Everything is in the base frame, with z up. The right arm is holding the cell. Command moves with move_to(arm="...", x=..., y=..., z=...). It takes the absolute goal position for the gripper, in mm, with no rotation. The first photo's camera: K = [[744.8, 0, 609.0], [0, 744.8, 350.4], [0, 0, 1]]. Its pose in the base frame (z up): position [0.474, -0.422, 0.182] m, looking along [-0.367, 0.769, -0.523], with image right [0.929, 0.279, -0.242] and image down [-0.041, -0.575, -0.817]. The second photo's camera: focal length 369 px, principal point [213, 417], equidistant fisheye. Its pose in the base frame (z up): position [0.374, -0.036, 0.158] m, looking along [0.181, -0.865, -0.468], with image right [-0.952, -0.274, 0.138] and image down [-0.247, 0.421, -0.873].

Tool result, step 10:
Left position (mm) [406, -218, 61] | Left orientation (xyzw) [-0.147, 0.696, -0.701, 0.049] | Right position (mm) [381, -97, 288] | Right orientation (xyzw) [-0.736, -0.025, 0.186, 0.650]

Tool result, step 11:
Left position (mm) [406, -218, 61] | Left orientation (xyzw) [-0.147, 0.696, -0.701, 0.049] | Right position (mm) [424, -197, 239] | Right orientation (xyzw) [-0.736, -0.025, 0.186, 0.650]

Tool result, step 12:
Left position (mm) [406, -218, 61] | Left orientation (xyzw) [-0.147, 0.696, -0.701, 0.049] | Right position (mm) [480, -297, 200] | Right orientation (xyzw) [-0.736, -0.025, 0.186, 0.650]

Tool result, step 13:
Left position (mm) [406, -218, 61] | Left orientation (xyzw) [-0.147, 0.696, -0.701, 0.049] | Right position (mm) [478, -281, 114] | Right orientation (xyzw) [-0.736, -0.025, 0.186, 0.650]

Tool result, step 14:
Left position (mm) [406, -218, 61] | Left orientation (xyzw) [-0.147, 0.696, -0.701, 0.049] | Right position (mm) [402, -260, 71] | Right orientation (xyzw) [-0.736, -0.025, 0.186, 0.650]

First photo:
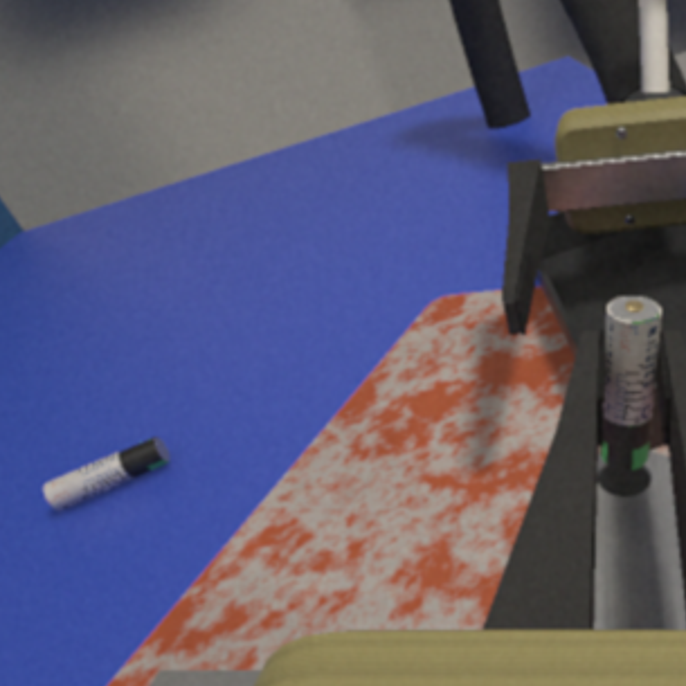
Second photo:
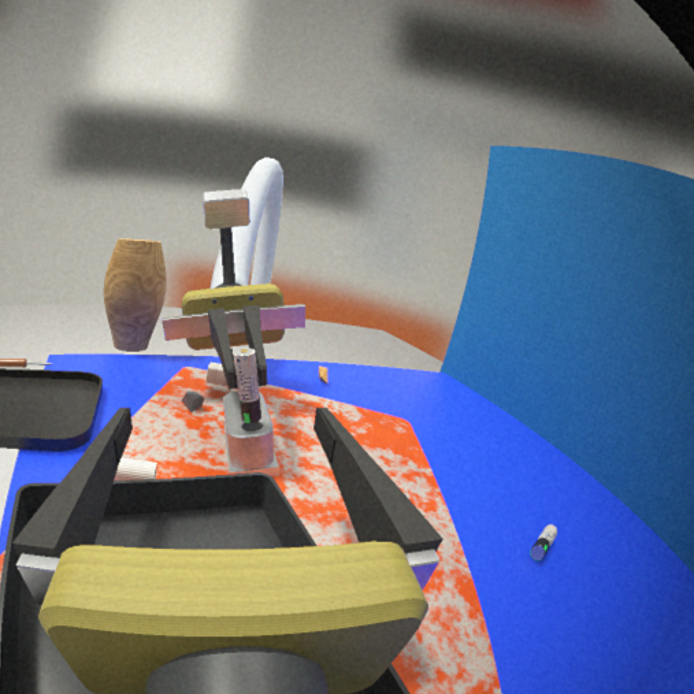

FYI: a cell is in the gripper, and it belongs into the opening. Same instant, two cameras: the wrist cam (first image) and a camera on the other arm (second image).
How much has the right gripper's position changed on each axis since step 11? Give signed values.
[-22, -63, -168]
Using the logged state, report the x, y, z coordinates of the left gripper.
[406, -218, 61]
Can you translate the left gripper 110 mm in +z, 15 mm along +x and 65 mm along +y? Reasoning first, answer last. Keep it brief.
Now at [406, -218, 61]
Move by [15, 65, 110]
x: 406 + 15 = 421
y: -218 + 65 = -153
z: 61 + 110 = 171
Answer: move_to(arm="left", x=421, y=-153, z=171)
